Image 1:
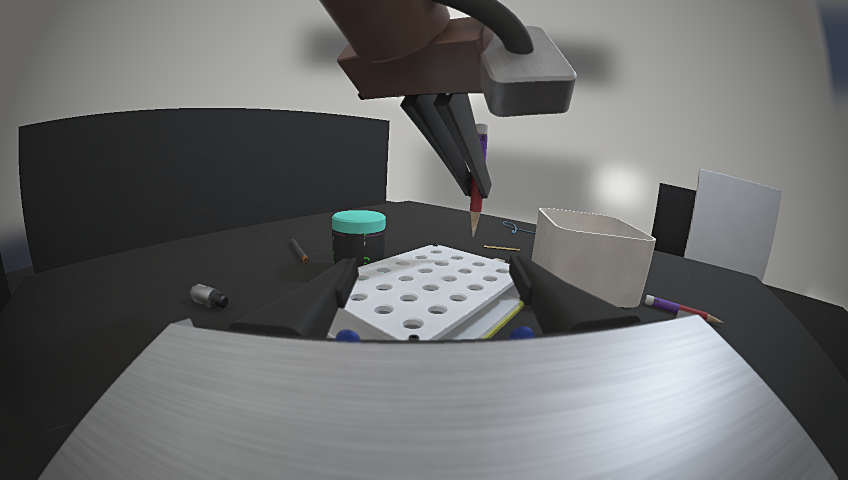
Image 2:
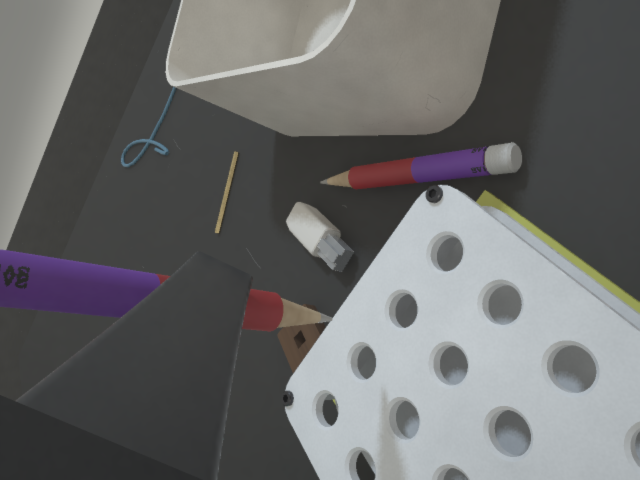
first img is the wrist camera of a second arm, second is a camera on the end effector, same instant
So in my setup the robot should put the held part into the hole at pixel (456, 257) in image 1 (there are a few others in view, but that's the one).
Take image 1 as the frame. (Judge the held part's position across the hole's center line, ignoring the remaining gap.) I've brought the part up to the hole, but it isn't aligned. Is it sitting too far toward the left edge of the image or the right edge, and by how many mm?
The right edge, 14.0 mm
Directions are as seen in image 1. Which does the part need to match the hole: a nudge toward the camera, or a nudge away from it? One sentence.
It needs a nudge away from the camera.
